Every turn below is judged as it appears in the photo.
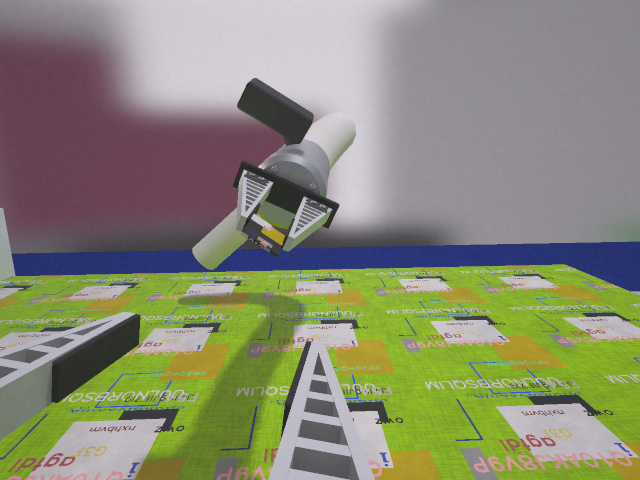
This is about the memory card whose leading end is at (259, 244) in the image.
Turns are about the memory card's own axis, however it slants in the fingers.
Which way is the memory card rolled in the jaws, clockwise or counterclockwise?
Clockwise

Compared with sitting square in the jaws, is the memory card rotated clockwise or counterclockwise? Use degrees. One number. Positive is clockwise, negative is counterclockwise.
+11
